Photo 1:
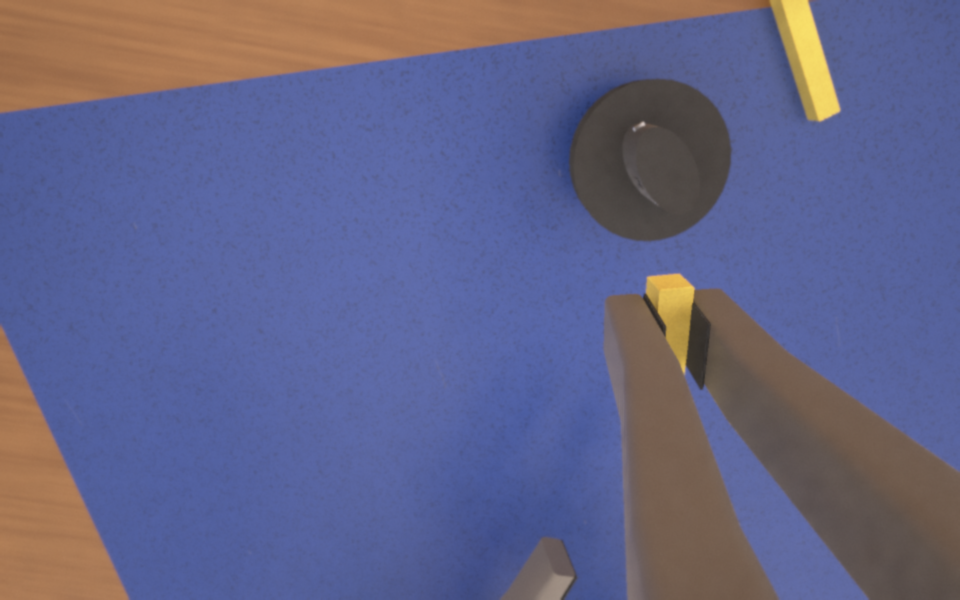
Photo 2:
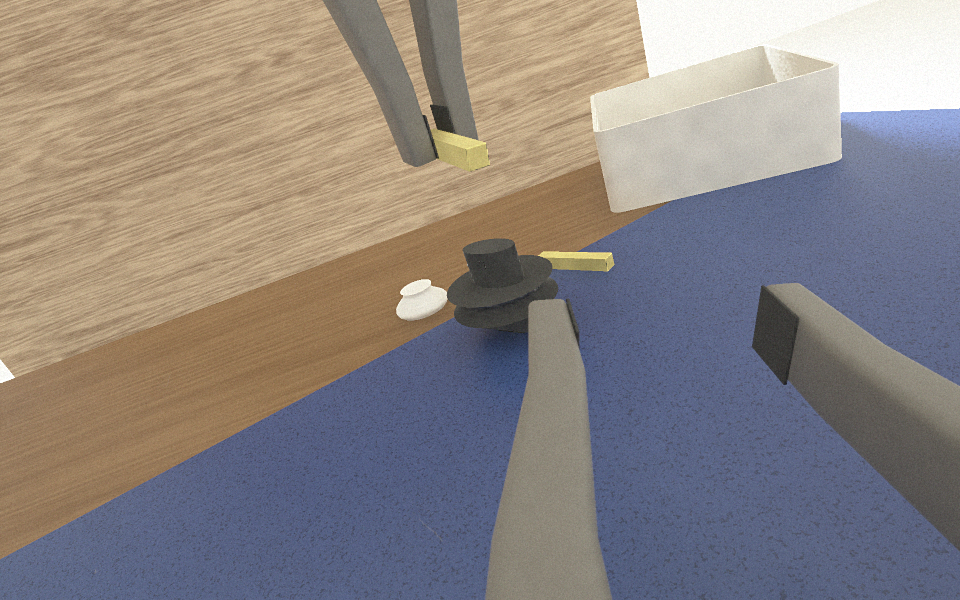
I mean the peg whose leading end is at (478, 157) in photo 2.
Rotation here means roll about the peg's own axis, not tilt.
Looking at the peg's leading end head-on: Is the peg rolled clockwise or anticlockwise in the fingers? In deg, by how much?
5 degrees clockwise
